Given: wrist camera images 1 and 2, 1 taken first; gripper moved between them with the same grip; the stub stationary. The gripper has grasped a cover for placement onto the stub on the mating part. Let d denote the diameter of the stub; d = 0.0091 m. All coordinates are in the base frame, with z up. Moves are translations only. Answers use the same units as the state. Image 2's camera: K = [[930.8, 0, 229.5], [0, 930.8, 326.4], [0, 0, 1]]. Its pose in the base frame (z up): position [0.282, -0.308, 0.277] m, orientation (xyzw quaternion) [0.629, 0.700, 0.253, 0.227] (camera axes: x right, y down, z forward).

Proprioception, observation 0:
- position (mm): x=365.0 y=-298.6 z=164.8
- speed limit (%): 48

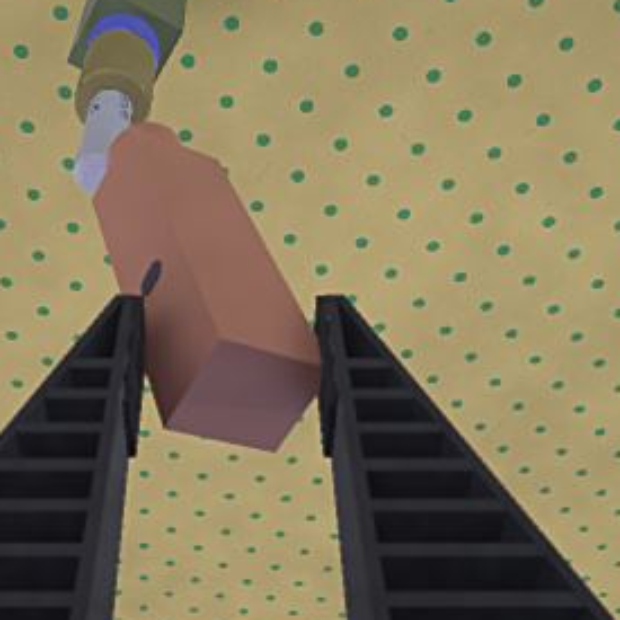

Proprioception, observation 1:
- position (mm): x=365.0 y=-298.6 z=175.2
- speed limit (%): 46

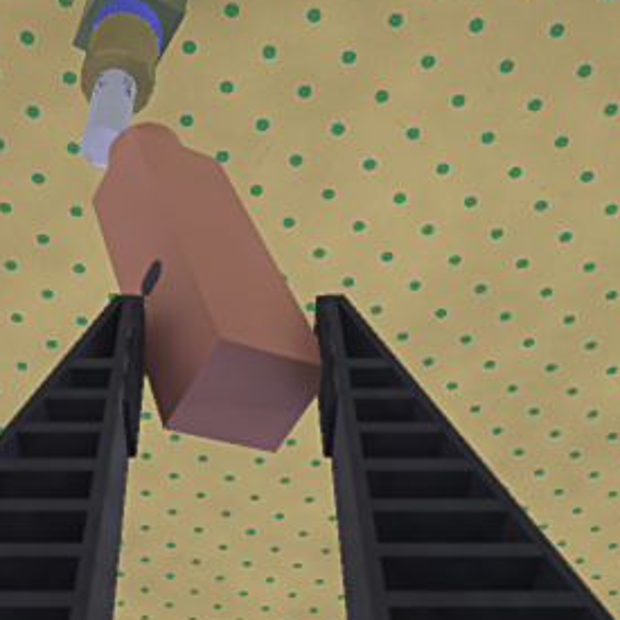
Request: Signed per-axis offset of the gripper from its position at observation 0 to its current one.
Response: x=0.0 y=0.0 z=10.4

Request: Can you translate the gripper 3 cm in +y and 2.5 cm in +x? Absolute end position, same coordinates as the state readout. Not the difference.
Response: x=390.0 y=-268.6 z=175.2
